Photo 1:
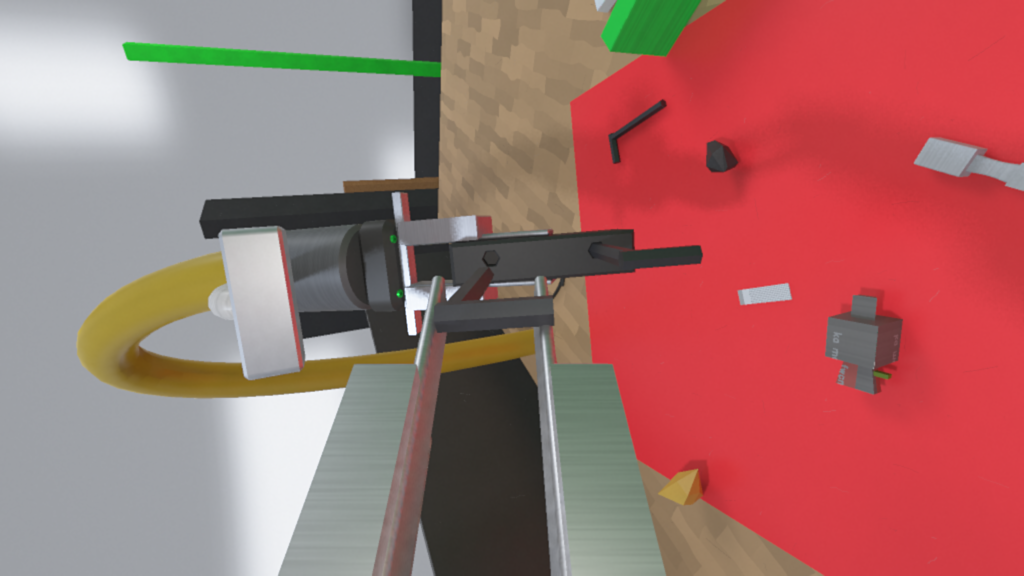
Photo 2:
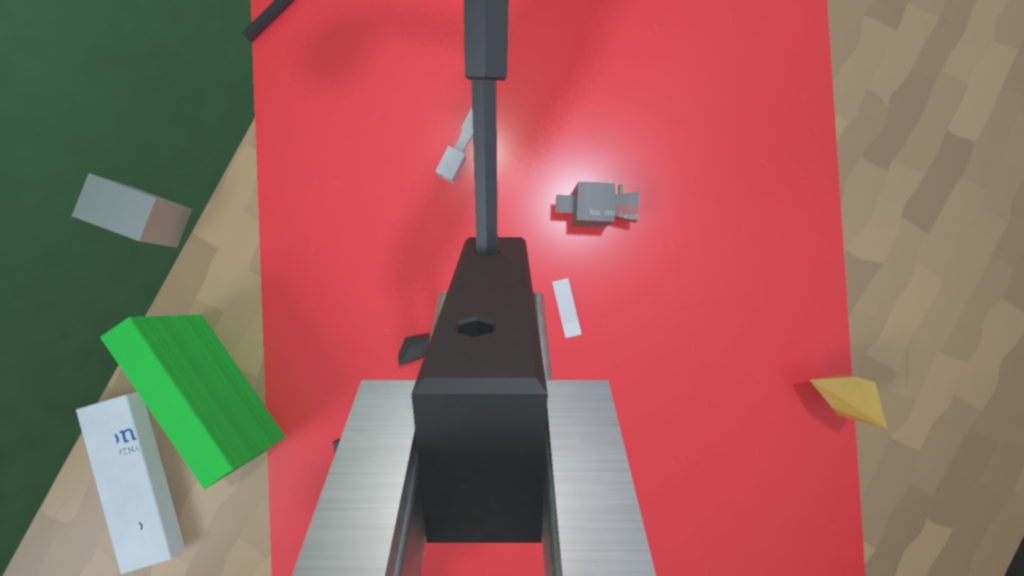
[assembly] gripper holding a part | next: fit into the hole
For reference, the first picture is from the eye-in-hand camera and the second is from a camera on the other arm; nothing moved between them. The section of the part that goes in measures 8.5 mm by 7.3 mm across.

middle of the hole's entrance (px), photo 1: (491, 258)
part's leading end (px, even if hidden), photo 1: (485, 275)
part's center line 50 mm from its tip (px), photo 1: (467, 297)
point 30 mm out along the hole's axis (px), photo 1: (488, 263)
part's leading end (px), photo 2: (486, 80)
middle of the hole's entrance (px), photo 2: (475, 326)
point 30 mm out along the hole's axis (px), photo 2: (471, 189)
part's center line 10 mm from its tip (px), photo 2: (486, 13)
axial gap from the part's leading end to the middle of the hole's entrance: 49.4 mm
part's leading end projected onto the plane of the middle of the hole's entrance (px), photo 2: (490, 328)
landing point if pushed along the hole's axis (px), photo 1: (489, 265)
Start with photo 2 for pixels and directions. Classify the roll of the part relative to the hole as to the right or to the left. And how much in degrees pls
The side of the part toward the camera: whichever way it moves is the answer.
0 degrees
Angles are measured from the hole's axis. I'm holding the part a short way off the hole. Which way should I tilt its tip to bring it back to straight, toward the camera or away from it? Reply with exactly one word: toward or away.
toward
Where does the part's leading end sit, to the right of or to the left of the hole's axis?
right
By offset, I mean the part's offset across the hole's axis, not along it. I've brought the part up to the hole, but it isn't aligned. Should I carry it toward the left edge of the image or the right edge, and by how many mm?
The left edge, 3.4 mm
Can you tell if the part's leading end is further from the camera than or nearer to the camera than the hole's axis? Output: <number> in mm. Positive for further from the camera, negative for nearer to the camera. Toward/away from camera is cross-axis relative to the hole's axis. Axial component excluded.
-1.4
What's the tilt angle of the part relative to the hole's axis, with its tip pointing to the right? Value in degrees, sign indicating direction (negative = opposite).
-1
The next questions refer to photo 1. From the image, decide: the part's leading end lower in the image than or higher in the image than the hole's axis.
lower
